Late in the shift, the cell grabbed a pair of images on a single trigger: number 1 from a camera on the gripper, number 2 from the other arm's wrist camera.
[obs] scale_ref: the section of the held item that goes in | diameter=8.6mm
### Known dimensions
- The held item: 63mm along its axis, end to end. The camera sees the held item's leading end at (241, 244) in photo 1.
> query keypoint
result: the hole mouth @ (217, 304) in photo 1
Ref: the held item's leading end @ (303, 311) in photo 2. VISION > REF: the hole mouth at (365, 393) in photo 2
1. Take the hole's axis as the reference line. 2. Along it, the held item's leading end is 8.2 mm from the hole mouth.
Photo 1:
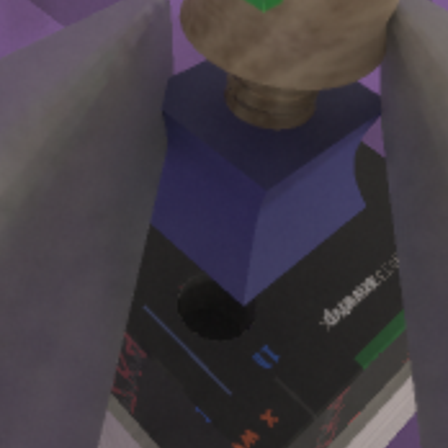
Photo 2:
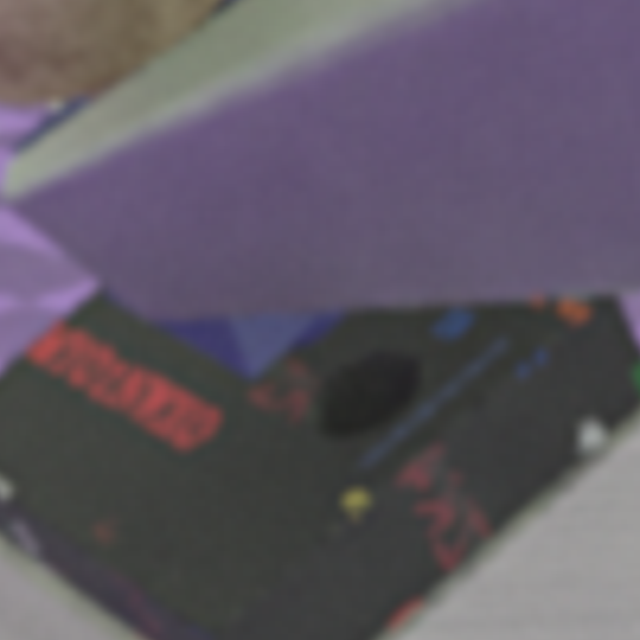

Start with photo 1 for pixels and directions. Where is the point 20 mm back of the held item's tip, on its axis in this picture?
(267, 113)
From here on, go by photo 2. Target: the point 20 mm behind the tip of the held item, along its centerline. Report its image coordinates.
(187, 122)
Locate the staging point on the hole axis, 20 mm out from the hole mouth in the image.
(257, 203)
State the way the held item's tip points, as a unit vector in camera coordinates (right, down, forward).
[0.51, 0.60, 0.62]
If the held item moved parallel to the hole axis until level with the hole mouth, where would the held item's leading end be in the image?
(346, 387)
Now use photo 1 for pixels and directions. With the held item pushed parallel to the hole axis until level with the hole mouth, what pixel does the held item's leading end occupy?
(229, 292)
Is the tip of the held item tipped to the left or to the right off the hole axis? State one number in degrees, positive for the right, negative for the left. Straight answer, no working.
+2.8
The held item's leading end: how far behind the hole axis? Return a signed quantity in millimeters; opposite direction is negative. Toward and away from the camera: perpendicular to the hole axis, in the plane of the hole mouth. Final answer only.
+2.2
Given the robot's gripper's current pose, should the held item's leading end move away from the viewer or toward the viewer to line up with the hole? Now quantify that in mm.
2.2 mm toward
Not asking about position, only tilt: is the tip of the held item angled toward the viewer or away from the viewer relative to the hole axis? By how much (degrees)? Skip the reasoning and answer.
0.4° away
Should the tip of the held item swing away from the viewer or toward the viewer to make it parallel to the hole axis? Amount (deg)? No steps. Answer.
0.4° toward
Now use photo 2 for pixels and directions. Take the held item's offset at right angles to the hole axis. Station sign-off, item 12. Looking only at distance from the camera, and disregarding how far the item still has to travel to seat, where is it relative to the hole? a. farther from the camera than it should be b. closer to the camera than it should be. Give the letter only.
a
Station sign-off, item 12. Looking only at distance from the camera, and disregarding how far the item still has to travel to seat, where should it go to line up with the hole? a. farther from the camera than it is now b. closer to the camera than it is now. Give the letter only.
b
